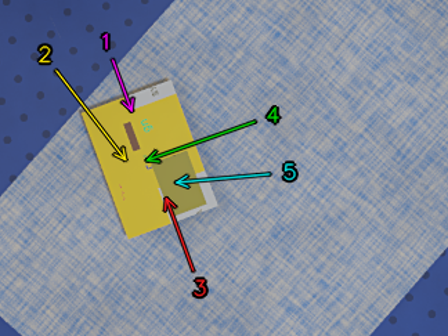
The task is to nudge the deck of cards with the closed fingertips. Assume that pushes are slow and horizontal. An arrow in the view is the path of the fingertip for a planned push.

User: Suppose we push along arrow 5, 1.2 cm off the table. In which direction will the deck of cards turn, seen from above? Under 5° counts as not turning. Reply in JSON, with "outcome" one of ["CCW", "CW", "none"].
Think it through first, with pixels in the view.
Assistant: The push goes from (269, 174) to (176, 182).
In the view, it goes mostly left.
The center of mass is at (150, 158).
The push's line passes below the center of mass.
Pushing left, below the center of mass, turns it clockwise.
Answer: {"outcome": "CW"}
